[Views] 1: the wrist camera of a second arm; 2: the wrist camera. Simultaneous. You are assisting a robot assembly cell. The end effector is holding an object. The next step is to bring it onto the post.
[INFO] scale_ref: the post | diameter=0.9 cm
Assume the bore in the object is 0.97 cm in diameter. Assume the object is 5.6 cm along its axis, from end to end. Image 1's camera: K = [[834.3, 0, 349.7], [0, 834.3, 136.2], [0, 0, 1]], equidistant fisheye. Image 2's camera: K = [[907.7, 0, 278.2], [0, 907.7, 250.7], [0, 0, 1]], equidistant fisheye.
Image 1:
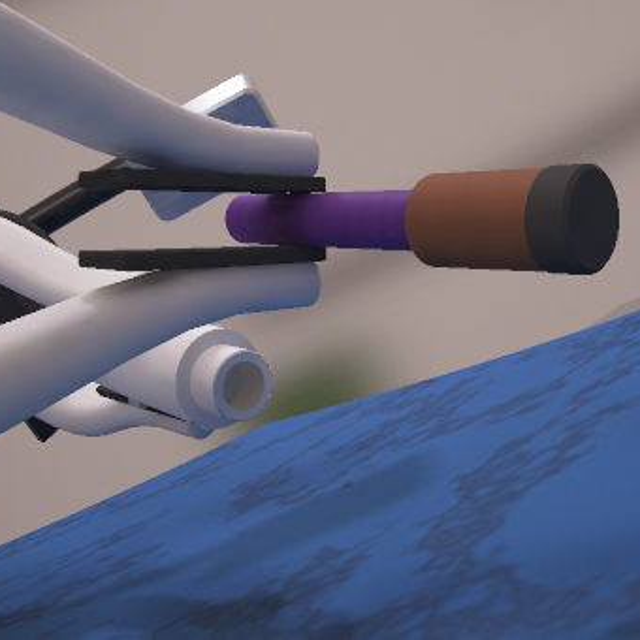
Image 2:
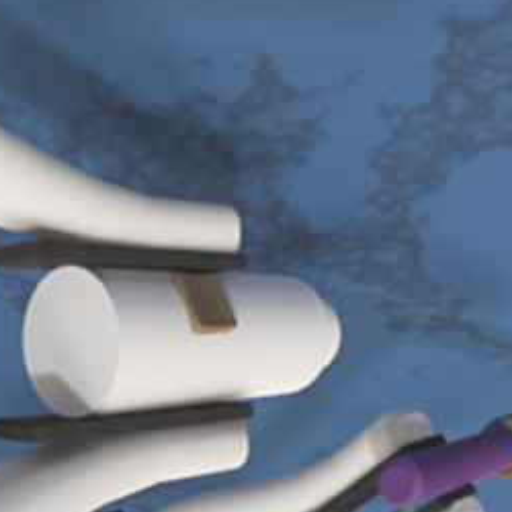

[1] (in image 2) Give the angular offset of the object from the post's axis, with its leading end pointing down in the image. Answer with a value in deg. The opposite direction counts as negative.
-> -0.2
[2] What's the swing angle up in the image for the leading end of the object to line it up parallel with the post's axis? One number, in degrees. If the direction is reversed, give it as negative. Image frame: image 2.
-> -0.2
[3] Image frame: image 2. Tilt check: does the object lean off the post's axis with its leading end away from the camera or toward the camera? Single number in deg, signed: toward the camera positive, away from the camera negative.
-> -0.2
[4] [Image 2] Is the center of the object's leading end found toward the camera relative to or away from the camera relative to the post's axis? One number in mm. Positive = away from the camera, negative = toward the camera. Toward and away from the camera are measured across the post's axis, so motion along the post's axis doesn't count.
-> 12.6
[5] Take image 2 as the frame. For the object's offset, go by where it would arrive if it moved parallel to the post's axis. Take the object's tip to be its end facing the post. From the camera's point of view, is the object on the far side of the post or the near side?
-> The far side
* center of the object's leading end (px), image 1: [244, 386]
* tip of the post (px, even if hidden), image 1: [241, 218]
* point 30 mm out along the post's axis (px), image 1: [161, 217]
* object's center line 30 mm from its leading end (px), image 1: [164, 362]
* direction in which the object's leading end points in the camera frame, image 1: [0.68, -0.07, -0.73]
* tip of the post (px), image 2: [397, 484]
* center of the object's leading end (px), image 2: [308, 333]
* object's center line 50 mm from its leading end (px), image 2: [100, 340]
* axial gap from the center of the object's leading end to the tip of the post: 0.6 mm
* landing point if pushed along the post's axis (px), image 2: [310, 332]
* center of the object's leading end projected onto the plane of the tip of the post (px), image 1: [245, 386]
